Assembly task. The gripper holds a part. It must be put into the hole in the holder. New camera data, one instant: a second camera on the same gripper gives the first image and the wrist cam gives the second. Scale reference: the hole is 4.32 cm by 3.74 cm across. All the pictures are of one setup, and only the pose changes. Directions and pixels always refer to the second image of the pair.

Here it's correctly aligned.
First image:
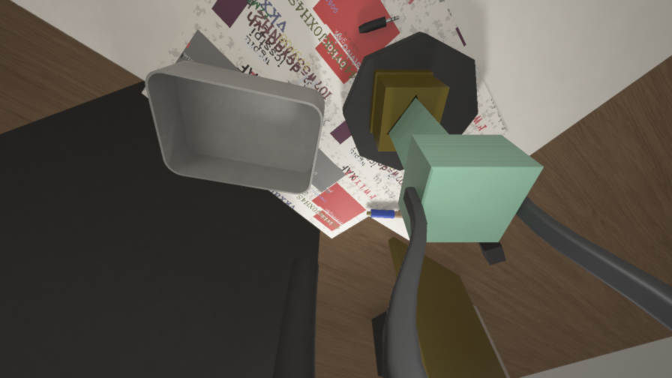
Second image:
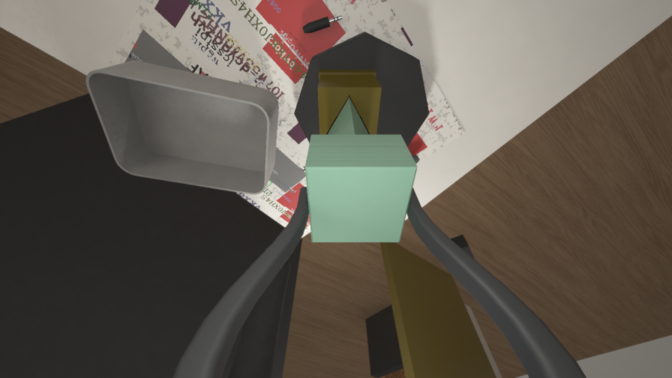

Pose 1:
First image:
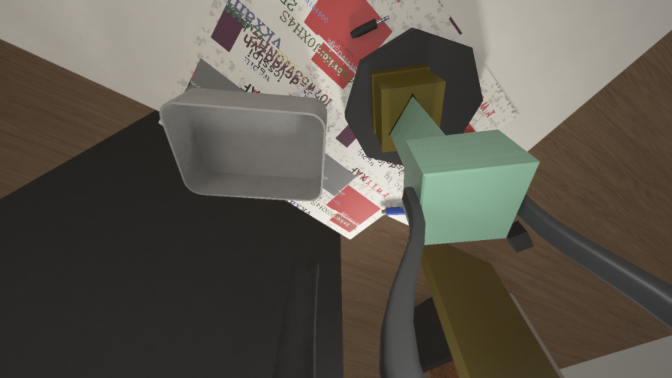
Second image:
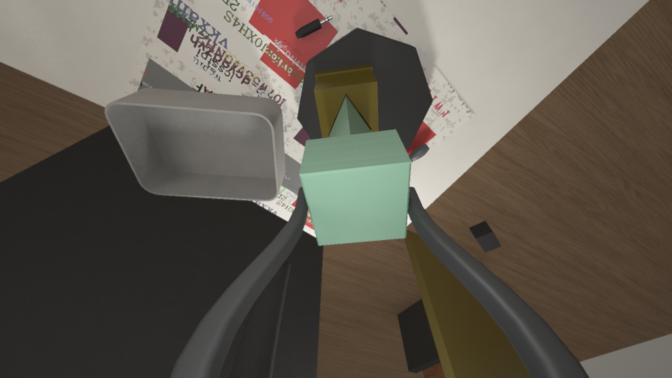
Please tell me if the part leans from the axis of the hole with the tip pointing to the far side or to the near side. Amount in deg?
0°
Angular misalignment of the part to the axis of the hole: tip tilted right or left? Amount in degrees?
0°
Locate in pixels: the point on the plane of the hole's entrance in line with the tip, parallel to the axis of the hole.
(348, 120)

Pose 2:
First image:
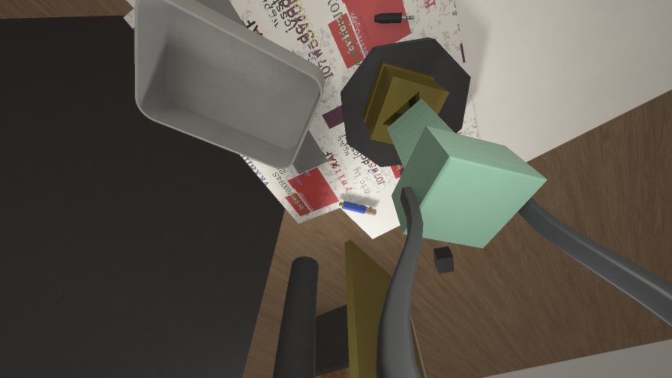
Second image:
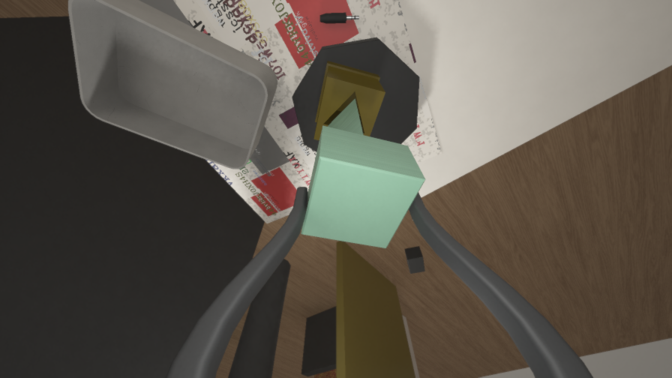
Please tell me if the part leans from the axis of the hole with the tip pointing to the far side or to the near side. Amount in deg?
0°
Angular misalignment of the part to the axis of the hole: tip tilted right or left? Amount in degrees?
0°
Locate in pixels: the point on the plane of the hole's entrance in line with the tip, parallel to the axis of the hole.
(347, 117)
